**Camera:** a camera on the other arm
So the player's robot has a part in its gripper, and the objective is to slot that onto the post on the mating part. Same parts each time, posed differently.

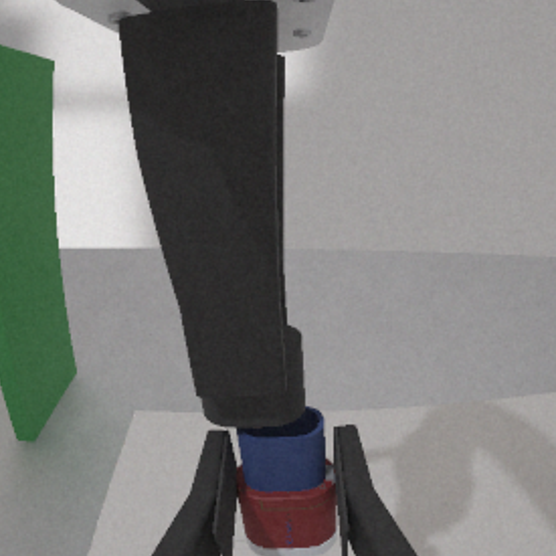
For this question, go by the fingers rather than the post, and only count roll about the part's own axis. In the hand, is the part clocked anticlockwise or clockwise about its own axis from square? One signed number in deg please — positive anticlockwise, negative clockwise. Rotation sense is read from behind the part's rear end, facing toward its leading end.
0
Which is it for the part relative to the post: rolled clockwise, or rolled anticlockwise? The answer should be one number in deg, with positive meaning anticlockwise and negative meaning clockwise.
0
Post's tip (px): (279, 421)

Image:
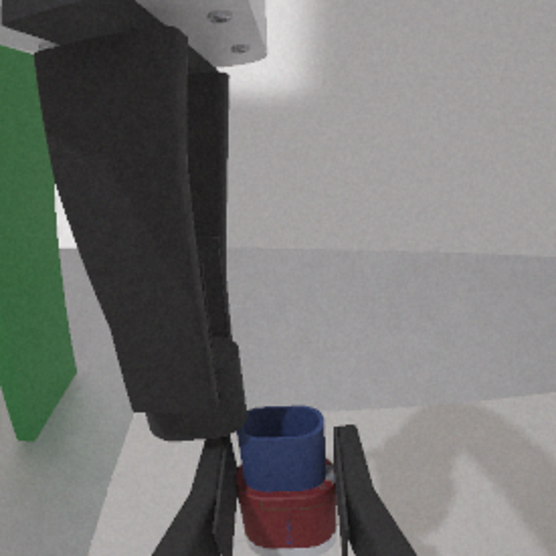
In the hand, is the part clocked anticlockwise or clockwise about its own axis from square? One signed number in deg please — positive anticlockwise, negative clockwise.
9
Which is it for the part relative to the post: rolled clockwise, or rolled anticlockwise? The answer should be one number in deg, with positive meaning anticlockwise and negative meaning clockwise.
9
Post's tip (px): (279, 421)

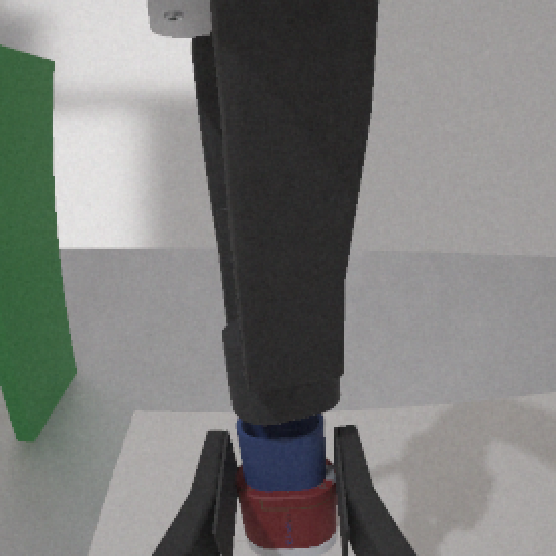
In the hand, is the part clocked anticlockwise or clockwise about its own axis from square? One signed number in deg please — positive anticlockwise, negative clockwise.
0
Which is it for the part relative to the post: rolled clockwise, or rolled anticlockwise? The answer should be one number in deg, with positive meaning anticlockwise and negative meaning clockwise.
16
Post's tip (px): (279, 421)

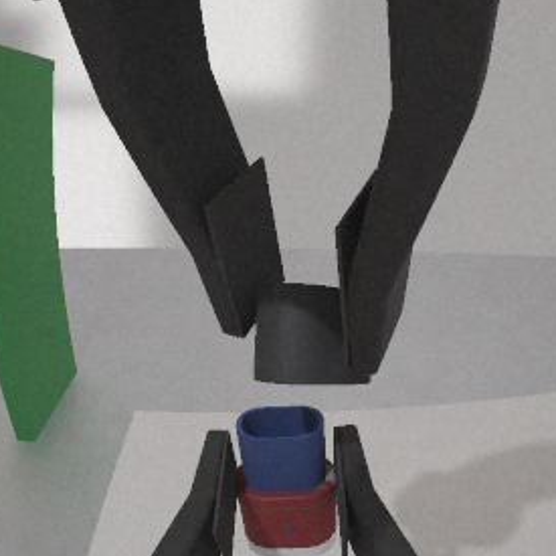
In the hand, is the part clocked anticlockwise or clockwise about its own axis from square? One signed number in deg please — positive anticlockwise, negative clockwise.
-35
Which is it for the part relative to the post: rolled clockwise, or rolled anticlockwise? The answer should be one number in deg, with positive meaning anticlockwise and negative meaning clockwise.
33
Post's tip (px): (279, 421)

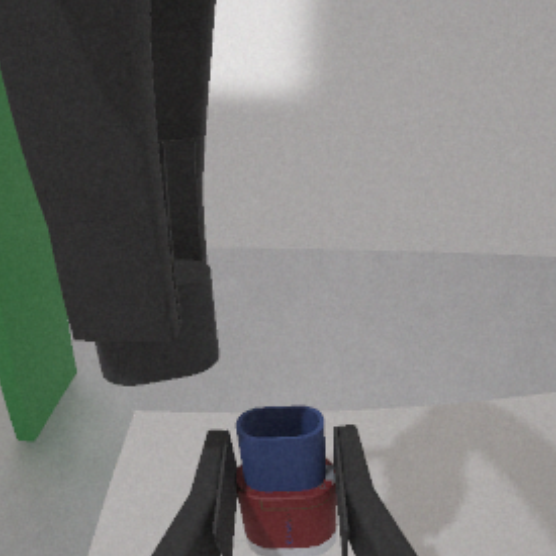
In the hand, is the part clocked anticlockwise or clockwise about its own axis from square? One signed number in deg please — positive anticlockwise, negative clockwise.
22
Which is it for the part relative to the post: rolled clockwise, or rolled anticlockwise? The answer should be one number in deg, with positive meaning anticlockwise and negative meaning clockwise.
22
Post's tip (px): (279, 421)

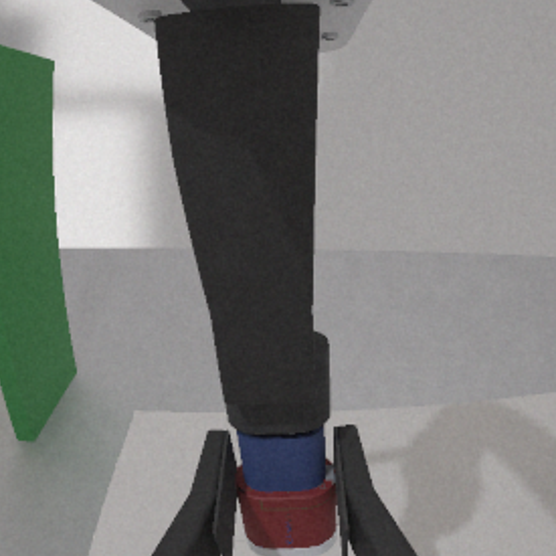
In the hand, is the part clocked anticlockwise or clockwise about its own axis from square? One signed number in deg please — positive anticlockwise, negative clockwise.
0
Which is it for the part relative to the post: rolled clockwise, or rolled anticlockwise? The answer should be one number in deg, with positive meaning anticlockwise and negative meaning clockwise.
0
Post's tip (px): (279, 421)

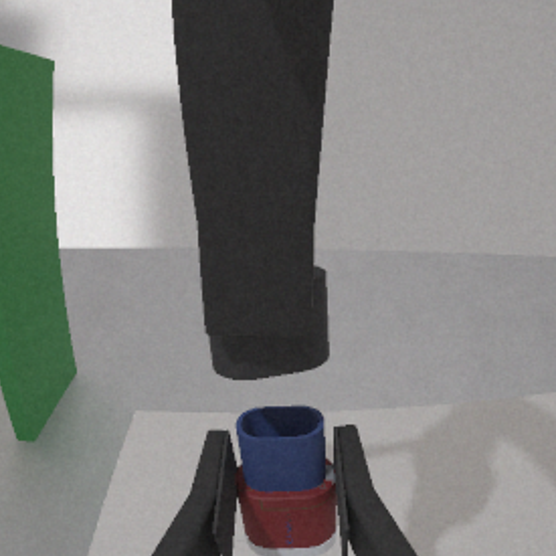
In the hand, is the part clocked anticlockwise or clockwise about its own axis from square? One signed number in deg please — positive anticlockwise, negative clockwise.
16
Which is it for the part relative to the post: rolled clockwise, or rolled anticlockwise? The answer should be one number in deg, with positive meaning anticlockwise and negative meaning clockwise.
16
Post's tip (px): (279, 421)

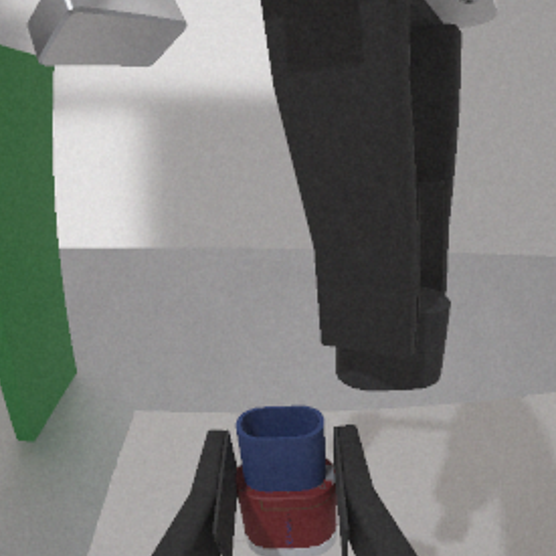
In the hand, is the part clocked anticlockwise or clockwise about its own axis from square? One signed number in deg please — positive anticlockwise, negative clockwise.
30
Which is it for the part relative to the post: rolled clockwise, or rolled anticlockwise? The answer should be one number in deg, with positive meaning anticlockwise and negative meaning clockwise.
0
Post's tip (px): (279, 421)
